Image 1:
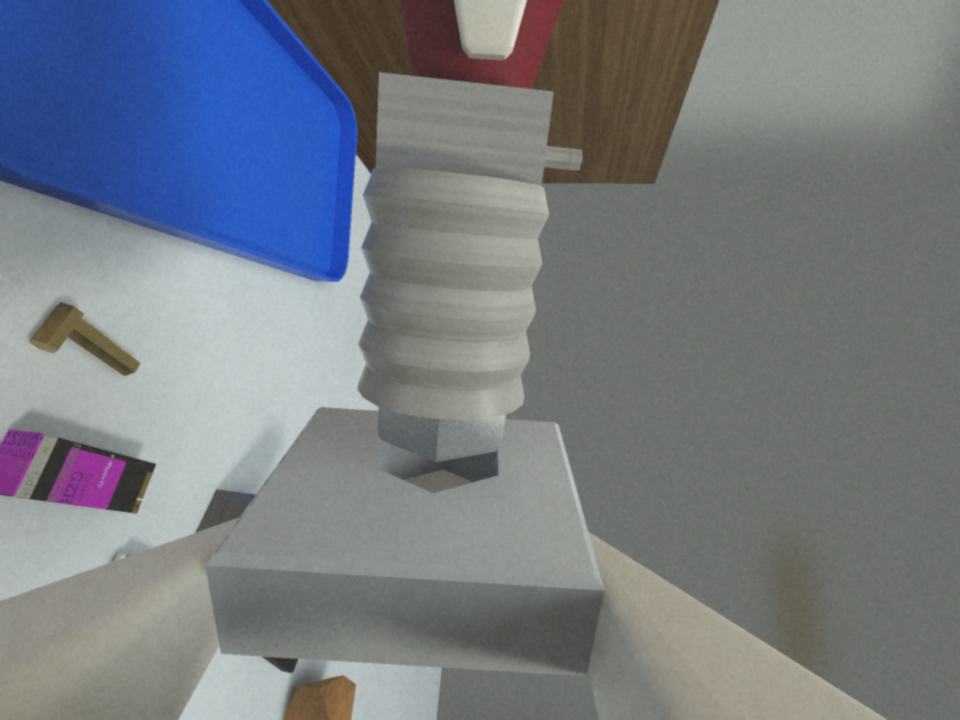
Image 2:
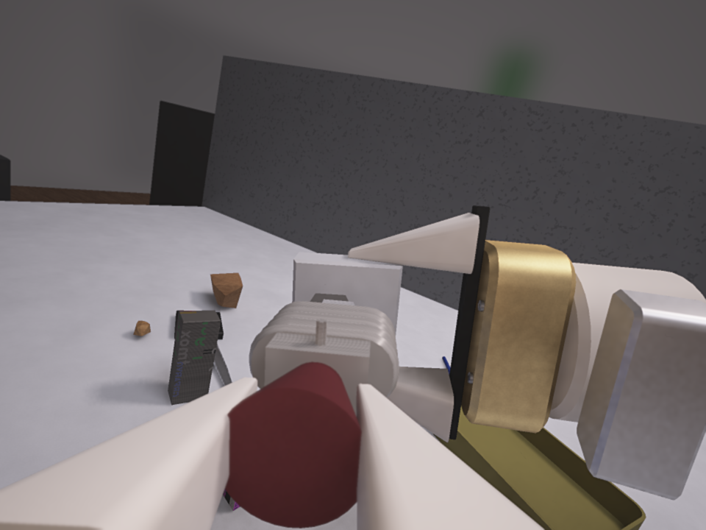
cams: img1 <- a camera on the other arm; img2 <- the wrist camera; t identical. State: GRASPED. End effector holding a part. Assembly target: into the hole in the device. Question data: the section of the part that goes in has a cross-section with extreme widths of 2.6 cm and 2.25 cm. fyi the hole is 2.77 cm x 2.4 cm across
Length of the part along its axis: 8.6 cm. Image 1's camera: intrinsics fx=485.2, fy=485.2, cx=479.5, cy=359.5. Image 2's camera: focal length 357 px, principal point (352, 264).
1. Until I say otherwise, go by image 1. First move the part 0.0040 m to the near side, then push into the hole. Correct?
Not yet. That move goes the wrong way. Tilt the part's tail end 2.2 degrees left and 4.6 degrees to the near side, pivoting on its leading end. Move the part 0.0040 m to the far side. Then guide it straight in.
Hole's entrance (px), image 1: (440, 452)
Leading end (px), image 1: (442, 431)
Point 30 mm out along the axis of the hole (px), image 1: (446, 312)
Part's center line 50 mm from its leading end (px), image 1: (465, 154)
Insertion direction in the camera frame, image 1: [-0.07, 0.93, 0.36]
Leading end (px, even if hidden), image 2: (337, 324)
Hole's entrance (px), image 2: (329, 318)
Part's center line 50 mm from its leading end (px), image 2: (319, 377)
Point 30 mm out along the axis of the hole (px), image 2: (324, 346)
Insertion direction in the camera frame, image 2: [-0.01, -0.21, 0.98]
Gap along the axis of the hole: 0.0073 m
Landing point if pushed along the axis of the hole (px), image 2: (337, 318)
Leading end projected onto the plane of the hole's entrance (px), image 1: (440, 463)
